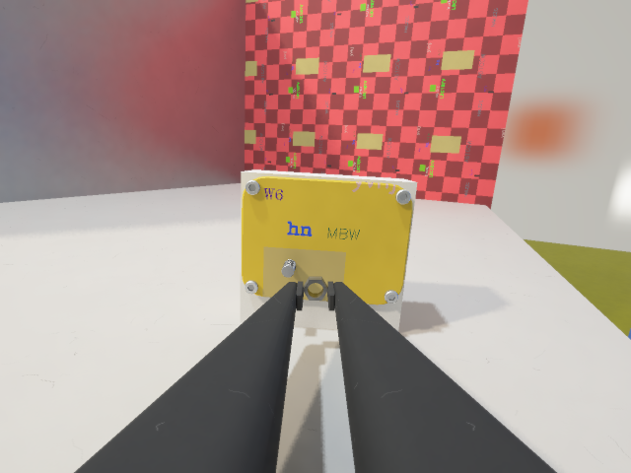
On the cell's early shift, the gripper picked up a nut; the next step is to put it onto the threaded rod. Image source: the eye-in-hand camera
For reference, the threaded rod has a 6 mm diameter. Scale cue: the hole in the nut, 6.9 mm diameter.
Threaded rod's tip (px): (287, 271)
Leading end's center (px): (315, 286)
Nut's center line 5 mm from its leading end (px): (315, 290)
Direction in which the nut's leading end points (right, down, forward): [0.00, -0.22, 0.98]
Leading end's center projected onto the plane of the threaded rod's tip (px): (315, 283)
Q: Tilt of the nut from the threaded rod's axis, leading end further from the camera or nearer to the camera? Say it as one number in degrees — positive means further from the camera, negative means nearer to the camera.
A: 0.9
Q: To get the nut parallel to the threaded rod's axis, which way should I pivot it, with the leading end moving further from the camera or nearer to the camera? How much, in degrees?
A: 0.9° nearer
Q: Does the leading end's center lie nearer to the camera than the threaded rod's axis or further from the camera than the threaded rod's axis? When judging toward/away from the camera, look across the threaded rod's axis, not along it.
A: Further
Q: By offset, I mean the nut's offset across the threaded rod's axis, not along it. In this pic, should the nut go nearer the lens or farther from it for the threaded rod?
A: Nearer
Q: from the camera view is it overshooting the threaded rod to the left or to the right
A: to the right
